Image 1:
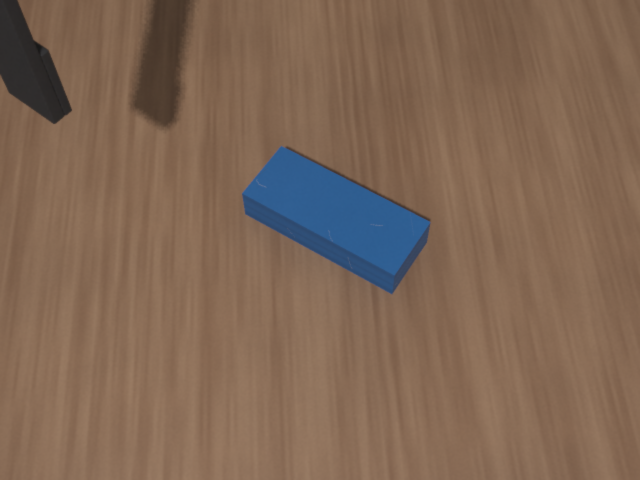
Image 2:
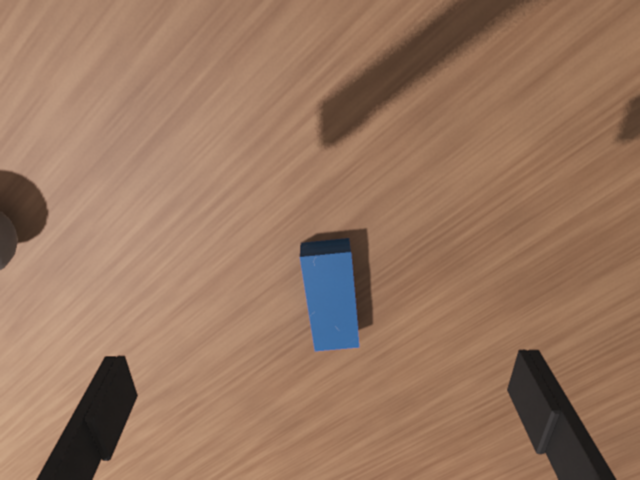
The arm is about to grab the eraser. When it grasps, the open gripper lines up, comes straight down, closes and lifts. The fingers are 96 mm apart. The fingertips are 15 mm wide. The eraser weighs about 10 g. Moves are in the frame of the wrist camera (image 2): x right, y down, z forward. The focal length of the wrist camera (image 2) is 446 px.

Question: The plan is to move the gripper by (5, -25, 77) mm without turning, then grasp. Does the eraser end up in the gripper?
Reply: Yes.
